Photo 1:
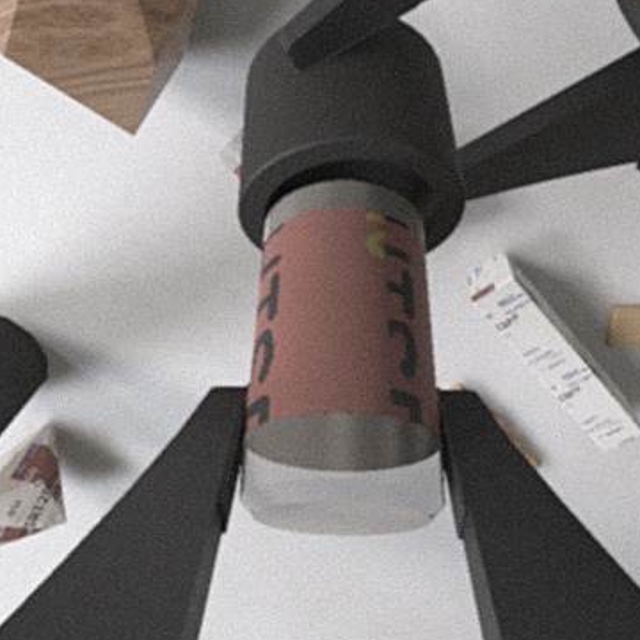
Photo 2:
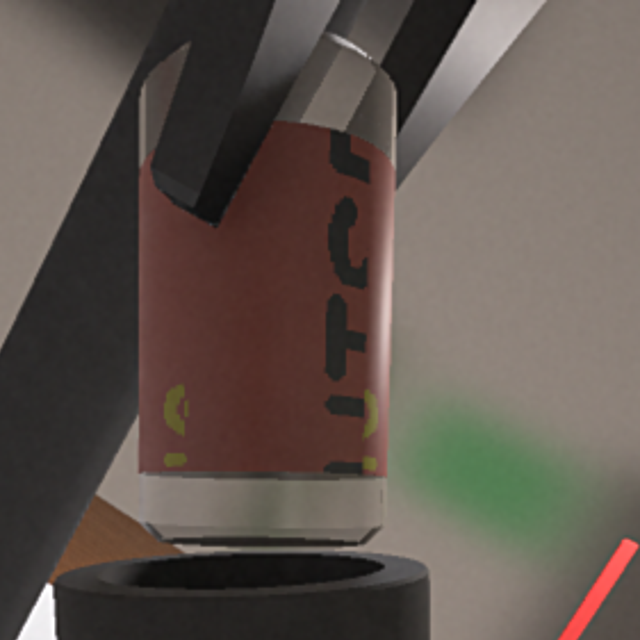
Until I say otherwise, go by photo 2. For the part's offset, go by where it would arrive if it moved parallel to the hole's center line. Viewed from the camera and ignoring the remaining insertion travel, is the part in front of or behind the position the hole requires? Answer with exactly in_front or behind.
behind
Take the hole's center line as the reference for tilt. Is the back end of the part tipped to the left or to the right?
right
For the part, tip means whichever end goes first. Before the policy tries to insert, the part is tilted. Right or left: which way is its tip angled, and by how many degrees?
Left, 3 degrees
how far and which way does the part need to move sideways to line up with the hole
2.3 mm left
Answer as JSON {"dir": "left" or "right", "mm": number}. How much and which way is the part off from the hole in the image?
{"dir": "right", "mm": 2.3}
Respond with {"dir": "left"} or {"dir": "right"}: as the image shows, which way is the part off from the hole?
{"dir": "right"}
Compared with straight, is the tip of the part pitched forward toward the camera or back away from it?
The tip is pitched forward toward the camera.
